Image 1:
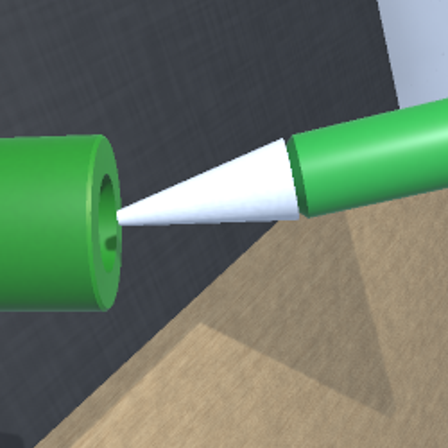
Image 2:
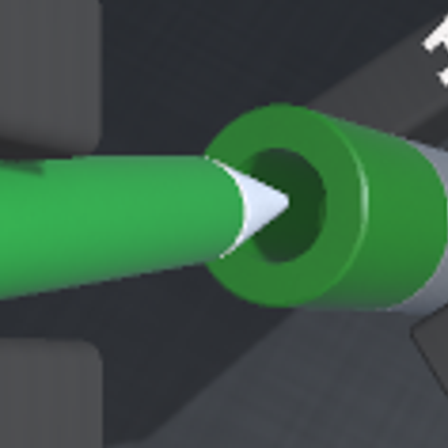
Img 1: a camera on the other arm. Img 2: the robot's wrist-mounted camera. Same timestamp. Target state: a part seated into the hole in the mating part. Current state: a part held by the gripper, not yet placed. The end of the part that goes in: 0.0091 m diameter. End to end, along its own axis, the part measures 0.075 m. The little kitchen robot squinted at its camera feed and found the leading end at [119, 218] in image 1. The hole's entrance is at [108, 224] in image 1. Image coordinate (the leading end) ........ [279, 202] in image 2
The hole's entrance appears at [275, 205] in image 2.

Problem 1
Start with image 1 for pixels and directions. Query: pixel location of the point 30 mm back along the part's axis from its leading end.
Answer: [388, 157]

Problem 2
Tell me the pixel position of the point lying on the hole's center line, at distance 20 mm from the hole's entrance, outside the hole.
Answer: [282, 221]

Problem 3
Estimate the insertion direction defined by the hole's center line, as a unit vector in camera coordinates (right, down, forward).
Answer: [-0.99, 0.00, 0.13]

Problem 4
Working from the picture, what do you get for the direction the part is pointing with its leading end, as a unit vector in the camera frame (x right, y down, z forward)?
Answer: [-0.96, 0.20, 0.19]

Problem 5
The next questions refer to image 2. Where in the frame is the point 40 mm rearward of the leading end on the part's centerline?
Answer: [83, 220]

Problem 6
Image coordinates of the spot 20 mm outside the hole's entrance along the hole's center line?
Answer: [158, 186]

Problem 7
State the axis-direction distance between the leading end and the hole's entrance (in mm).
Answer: 1 mm

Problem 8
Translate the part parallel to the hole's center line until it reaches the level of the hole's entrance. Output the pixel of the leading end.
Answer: [286, 203]

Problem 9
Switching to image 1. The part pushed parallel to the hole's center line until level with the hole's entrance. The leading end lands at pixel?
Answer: [106, 218]

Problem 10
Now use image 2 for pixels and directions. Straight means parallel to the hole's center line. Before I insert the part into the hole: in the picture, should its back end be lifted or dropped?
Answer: Lifted

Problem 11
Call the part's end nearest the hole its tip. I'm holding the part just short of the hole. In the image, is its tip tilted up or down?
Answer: Up

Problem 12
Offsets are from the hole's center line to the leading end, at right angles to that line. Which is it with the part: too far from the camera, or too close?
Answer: Too close to the camera, 1 mm.

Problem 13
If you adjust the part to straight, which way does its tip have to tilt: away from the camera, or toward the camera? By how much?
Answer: Toward the camera, 10 degrees

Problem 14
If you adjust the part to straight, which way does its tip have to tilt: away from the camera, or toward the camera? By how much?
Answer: Toward the camera, 10 degrees

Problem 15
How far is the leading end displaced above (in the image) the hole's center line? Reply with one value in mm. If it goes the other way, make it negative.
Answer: 0

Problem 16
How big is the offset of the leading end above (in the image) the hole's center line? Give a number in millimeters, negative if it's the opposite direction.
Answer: 0
